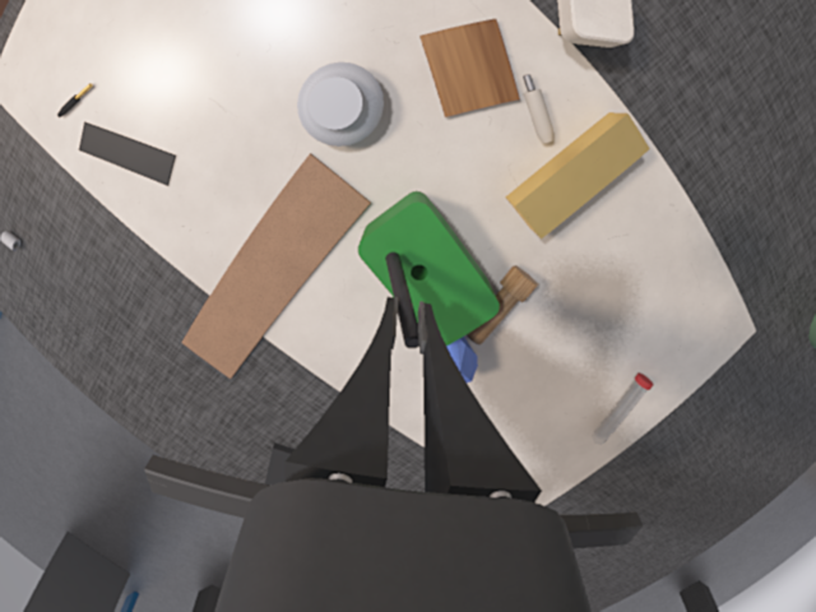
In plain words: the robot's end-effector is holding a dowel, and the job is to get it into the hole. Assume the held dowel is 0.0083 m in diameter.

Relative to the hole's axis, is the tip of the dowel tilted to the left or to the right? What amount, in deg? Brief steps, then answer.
Tip at (392, 256)
50 mm back along its center line: (407, 318)
If it were straight, that would be at (388, 293)
The difference has a component of 18.9 px to the right
At about 2.2 px/mm, that's 18.9 / 2.2 = 8.6 mm
Its rear end leans asin(8.6 / 50) = 10° that way, so its tip points to the left
So: left, 10°

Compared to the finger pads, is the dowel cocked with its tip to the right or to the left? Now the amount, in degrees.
left, 12°

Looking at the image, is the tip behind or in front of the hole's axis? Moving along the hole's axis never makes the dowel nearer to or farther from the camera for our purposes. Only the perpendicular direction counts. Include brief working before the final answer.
Tip at (392, 256), hole at (419, 272)
Gap along the axis ≈ 8.5 mm
Pushed straight in, it lands at (392, 252)
Its miss has a component of 20.2 px toward the viewer
Scale that way ≈ 1.62 px/mm
Offset = 20.2 / 1.62 = 12.5 mm
So: in front

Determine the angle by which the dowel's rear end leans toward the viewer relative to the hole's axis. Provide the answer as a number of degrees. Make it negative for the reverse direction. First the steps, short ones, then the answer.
If it were straight, the dowel would be seen about 19° from end-on
It's seen about 36° from end-on
Its rear end leans 36 - 19 = 17° away from the viewer, so its tip points toward the viewer
So: -17
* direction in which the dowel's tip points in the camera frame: [-0.17, -0.66, 0.73]
